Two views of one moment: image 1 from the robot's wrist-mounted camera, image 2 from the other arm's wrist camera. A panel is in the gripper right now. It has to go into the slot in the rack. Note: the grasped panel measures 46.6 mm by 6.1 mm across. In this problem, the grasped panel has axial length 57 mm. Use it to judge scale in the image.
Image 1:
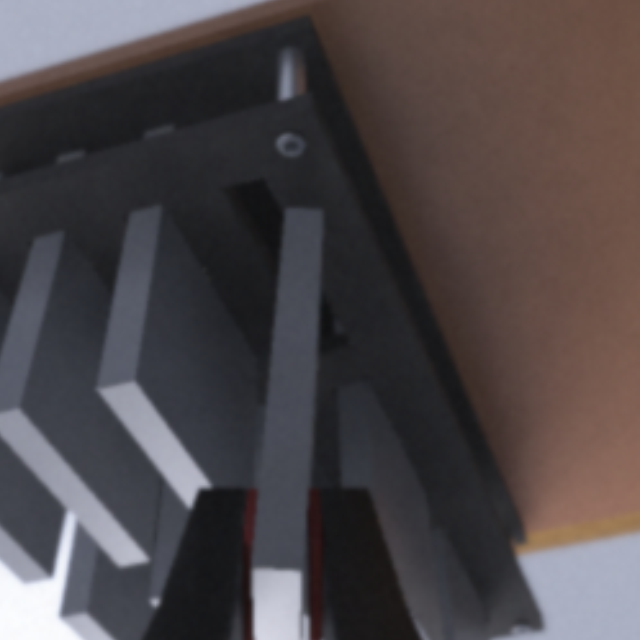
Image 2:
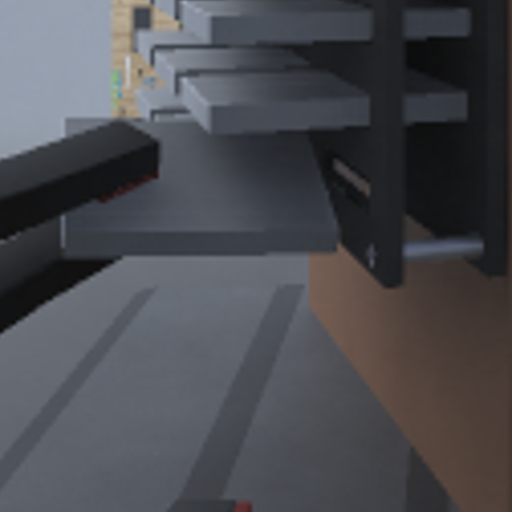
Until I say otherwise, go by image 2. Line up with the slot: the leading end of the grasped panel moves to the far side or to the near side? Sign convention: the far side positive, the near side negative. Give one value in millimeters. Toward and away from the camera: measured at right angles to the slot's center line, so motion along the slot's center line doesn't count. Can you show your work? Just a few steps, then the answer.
Image 2: leading end at [319, 183], slot at [342, 175]
Image 1: leading end at [302, 298], slot at [292, 274]
Let g be the gap along the axis, d the offset away from image 2's camera, and s the offset downward in image 2
s ≈ 1.4 mm
In image 2 it looks 5.5 mm out along the axis: 0.97 g + 0.24 d = 5.5
In image 1 it looks 1.9 mm across the axis (right is positive): 0.53 d + 0.85 s = 1.9
Solving: g = 5.3 mm, d = 1.3 mm
Final answer: -1.3
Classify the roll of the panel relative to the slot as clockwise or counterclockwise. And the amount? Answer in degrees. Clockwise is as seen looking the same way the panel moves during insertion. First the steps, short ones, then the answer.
Across its leading end, its midline runs from [317, 195] to [321, 172]
Matched to the slot, that would run from [318, 196] to [320, 170]
So it's rolled about 20° clockwise
Final answer: Clockwise, 20°
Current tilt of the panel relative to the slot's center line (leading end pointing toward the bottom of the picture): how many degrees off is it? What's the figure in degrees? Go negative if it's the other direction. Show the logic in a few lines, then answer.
Leading end at [319, 183]
30 mm back along its center line: [188, 183]
If it were straight, that would be at [188, 193]
The difference has a component of 10.3 px toward the top of the picture
At about 4.54 px/mm, that's 10.3 / 4.54 = 2.3 mm
Its rear end leans asin(2.3 / 30) = 4° that way, so its leading end points toward the bottom of the picture
Final answer: 4
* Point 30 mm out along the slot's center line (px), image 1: [291, 421]
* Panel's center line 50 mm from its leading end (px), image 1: [281, 595]
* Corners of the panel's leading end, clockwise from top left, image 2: [304, 122], [340, 230], [336, 253], [301, 143]
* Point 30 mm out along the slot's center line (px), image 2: [213, 185]
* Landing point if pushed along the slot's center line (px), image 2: [342, 182]
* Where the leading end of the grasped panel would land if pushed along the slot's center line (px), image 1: [302, 275]
